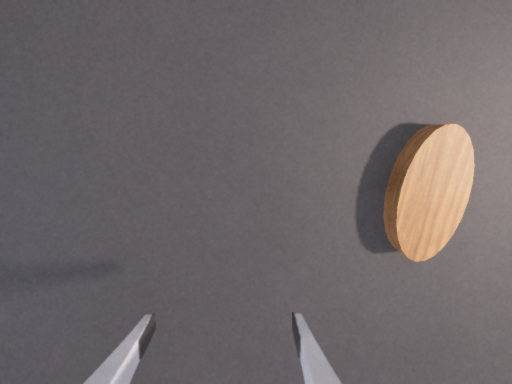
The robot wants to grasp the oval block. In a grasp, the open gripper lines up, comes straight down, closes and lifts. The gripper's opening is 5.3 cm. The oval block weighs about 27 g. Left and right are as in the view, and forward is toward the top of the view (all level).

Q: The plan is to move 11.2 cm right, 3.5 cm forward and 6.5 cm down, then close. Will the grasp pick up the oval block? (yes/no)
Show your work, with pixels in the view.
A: Open fingertips: (382, 199) and (474, 199)
Their height above the table: 1.4 cm
Way in: clear.
The fingers overlap it by 0.4 cm from their tips.
Width at the pads: 3.9 cm
Once gripped, the pads press on it head-on.
Weight: about 27 g
Center of mass: (426, 192), 0.3 cm horizontally from the middle of where it's gripped
The pads can hold that.
Answer: yes

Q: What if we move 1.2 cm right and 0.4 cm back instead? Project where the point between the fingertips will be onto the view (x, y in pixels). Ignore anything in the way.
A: (255, 330)
